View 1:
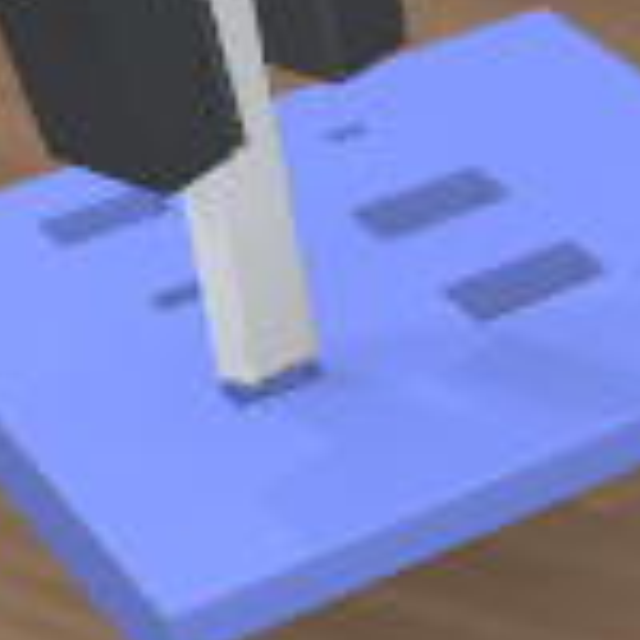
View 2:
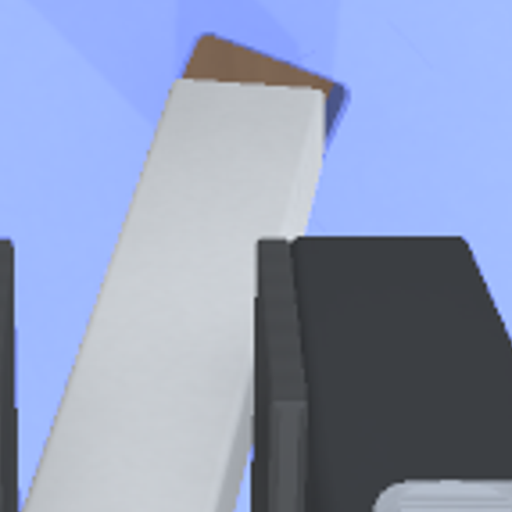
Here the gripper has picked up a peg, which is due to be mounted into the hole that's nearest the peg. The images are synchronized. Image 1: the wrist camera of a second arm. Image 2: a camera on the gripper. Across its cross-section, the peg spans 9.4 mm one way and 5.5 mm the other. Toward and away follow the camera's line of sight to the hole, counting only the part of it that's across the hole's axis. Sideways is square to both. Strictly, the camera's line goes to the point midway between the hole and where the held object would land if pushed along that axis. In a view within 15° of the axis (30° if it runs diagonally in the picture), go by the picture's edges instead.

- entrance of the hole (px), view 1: (272, 379)
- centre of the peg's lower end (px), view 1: (269, 369)
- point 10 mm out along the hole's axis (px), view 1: (252, 300)
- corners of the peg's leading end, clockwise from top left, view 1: (225, 380), (283, 351), (312, 358), (254, 387)
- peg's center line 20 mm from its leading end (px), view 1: (235, 194)
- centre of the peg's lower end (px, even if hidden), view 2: (248, 118)
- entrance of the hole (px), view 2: (257, 103)
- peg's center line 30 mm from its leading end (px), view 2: (166, 391)
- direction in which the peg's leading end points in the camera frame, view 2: [0.18, -0.58, 0.80]
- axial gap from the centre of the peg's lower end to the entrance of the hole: 0.9 mm
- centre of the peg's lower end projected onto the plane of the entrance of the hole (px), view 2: (248, 113)
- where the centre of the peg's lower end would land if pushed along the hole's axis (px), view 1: (271, 375)

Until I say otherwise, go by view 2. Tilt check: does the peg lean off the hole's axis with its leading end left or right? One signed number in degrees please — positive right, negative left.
7

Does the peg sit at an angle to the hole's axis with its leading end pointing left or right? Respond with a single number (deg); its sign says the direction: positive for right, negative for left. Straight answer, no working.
7

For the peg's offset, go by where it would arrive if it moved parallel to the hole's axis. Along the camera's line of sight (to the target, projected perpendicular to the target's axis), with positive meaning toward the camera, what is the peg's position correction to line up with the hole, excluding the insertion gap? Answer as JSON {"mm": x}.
{"mm": 0.7}

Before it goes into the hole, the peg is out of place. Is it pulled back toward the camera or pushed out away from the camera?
Pushed out

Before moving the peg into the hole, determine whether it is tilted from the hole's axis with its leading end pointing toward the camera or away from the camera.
toward

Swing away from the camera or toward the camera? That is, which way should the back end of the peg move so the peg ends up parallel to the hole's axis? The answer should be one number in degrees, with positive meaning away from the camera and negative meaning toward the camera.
-5

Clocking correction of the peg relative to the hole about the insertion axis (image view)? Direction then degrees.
CW 21 deg

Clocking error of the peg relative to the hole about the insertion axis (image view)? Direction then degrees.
CCW 21 deg
